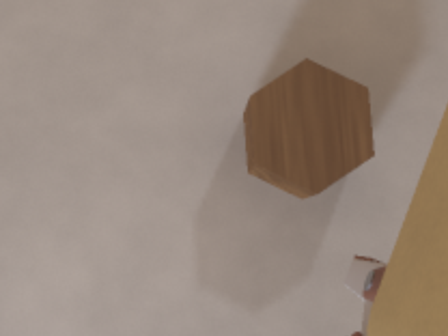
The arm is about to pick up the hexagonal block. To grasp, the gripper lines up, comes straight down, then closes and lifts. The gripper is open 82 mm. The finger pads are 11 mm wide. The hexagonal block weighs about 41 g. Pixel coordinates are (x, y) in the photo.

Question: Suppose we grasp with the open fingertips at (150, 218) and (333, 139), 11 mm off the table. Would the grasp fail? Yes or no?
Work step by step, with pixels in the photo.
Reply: Way in: a finger hits the hexagonal block at (343, 115).
Answer: Yes
